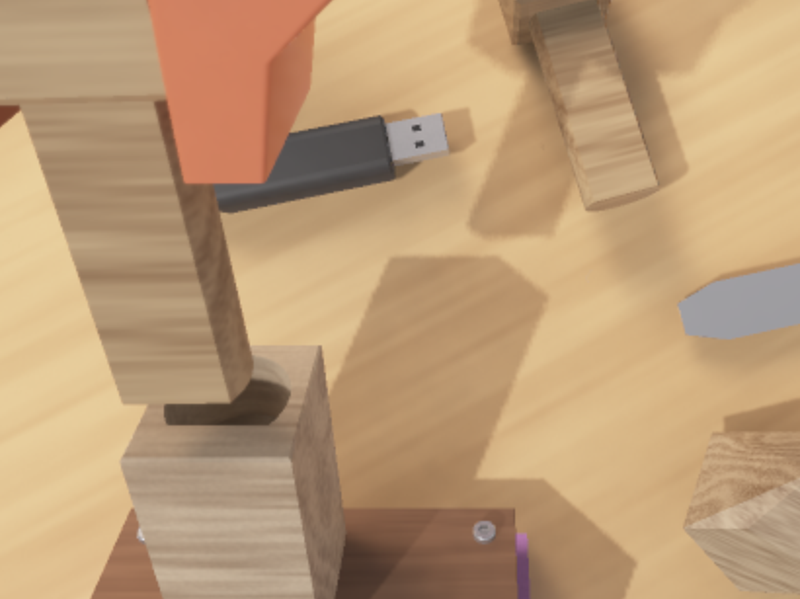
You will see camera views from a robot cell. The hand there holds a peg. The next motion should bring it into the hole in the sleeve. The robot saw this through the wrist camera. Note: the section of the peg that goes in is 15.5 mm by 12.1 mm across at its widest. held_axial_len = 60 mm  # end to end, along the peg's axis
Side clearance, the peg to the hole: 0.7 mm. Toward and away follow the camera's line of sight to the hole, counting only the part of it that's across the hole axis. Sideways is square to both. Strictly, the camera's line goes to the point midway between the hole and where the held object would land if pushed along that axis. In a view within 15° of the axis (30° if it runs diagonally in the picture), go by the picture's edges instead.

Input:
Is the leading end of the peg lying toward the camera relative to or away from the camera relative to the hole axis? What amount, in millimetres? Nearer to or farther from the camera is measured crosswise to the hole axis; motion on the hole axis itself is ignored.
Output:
7.2 mm toward

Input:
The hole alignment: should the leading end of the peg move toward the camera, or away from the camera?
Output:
away

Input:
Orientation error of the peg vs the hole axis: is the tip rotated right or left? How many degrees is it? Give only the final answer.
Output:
2° right

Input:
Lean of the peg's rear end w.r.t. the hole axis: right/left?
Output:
left
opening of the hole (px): (228, 396)
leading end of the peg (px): (188, 377)
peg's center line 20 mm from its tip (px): (150, 241)
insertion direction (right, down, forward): [0.00, 0.87, 0.49]
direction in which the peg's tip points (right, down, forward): [0.03, 0.87, 0.49]
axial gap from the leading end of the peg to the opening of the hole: 11.5 mm
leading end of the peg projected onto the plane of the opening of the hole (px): (204, 444)
